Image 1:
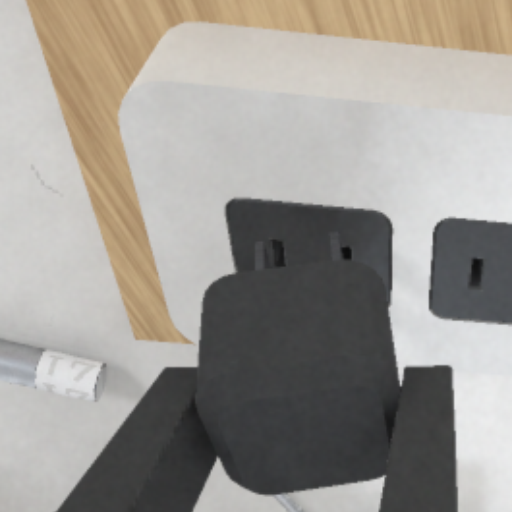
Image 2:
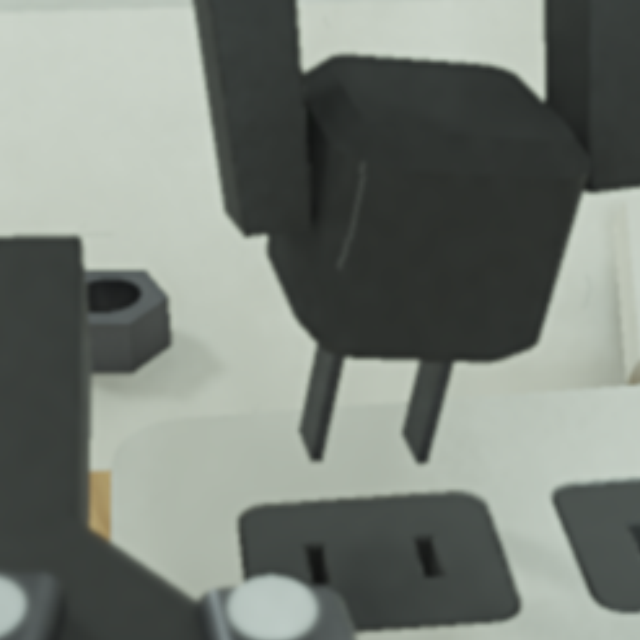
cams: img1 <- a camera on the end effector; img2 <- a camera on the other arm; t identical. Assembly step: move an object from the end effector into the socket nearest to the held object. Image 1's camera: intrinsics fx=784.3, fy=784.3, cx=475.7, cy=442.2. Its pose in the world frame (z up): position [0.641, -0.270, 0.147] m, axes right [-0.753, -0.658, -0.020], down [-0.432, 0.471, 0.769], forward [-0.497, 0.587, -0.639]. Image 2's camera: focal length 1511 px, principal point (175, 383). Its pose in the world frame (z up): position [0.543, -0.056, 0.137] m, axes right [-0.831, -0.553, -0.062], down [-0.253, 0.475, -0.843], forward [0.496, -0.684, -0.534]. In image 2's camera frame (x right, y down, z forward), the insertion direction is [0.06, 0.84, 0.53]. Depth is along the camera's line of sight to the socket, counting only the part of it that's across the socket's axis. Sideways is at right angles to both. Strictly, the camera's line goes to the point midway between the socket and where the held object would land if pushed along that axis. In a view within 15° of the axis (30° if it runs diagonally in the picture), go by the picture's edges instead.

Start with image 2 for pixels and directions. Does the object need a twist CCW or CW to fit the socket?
It needs a 7.0° twist CW.
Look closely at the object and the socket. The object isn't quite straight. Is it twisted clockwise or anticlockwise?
anticlockwise
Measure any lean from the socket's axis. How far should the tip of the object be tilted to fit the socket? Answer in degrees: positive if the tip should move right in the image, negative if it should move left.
+10.8°
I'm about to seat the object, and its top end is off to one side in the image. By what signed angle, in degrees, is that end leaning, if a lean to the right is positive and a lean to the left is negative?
10.8°
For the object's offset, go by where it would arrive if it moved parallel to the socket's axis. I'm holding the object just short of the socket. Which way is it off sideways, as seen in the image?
Left.
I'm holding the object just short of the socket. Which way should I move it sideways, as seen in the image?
Right.
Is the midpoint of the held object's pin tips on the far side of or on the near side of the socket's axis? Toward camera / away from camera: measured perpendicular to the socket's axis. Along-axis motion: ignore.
Far side
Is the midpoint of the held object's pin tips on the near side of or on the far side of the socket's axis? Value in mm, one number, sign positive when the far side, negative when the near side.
8.8
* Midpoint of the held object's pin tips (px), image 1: (300, 250)
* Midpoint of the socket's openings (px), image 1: (312, 259)
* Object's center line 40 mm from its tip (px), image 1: (309, 422)
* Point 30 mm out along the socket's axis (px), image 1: (284, 371)
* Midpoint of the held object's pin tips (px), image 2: (362, 450)
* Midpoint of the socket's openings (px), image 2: (373, 559)
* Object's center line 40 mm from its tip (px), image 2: (436, 130)
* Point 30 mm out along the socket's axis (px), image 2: (375, 335)
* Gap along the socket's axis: 9.2 mm
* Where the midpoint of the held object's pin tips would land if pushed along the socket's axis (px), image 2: (361, 513)
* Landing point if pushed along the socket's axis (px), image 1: (308, 219)
